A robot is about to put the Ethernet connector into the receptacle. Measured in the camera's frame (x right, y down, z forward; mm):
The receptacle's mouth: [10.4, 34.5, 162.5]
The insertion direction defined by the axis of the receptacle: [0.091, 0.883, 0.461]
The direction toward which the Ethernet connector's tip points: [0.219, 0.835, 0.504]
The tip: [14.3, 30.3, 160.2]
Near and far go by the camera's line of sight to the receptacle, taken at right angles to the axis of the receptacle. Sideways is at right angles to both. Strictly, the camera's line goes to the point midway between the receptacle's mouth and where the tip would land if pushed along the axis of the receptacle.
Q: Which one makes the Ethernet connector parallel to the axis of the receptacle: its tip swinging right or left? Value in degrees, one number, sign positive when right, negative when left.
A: -7
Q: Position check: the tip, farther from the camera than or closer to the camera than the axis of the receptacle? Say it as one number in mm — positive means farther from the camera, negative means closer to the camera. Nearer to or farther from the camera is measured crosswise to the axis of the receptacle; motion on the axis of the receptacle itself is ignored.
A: 0
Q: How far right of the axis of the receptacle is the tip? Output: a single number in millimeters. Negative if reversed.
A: 4
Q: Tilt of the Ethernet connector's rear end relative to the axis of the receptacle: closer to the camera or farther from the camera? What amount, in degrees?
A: 4° closer
